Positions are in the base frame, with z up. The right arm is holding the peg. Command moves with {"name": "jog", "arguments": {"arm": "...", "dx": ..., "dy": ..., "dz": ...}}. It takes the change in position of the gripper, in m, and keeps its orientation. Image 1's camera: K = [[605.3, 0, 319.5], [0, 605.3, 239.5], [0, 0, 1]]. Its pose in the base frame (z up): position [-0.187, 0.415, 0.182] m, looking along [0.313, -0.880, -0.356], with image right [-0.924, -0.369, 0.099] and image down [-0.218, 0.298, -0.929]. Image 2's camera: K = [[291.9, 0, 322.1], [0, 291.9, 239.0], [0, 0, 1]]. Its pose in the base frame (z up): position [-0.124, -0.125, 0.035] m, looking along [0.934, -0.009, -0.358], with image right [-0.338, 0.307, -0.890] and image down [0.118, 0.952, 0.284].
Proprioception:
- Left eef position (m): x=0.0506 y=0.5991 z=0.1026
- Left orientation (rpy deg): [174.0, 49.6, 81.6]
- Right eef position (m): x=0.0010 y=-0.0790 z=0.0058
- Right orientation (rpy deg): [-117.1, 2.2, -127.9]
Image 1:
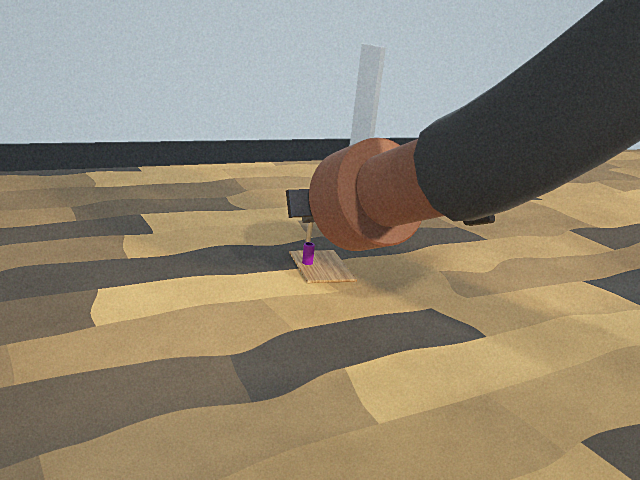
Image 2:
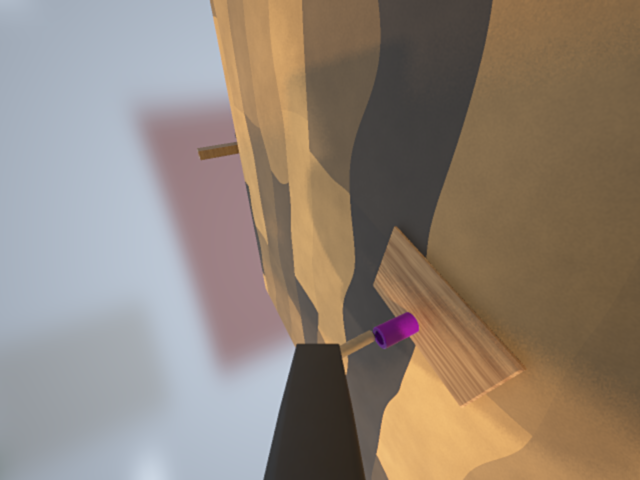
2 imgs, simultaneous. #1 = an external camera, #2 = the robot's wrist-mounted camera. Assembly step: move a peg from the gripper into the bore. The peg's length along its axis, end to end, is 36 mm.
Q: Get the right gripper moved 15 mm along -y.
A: {"name": "jog", "arguments": {"arm": "right", "dx": 0.0000, "dy": -0.0150, "dz": 0.0000}}
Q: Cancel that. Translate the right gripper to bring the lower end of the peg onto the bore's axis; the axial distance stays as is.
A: {"name": "jog", "arguments": {"arm": "right", "dx": -0.0024, "dy": 0.0016, "dz": 0.0000}}
